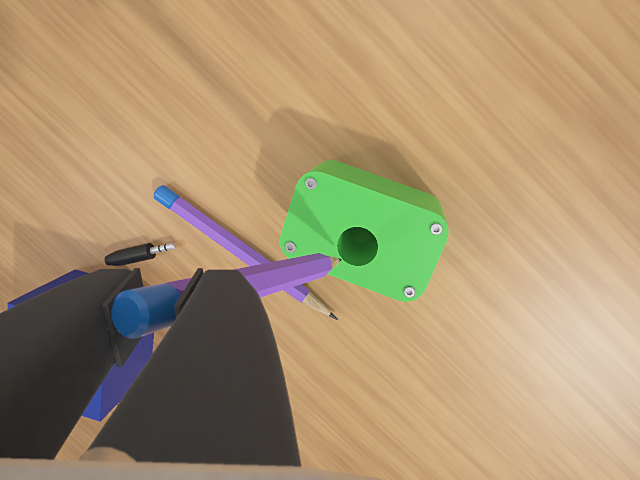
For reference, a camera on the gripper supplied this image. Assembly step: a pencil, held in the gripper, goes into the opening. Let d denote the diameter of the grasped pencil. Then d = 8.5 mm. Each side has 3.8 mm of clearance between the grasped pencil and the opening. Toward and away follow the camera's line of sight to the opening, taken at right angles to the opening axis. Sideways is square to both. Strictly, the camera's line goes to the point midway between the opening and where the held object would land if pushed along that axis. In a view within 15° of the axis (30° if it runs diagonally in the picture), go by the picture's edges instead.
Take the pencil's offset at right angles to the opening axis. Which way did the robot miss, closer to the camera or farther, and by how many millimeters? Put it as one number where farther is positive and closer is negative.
+5.4 mm
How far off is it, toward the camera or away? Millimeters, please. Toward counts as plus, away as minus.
-5.4 mm
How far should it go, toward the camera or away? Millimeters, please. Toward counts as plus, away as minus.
+5.4 mm
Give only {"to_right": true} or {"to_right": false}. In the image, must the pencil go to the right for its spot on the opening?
{"to_right": true}
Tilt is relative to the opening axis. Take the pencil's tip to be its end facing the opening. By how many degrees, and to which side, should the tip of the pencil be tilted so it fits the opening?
15.6° to the left
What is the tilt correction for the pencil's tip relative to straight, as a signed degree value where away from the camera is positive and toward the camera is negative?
-7.6°
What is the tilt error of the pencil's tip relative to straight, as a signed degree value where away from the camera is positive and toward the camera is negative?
+7.6°
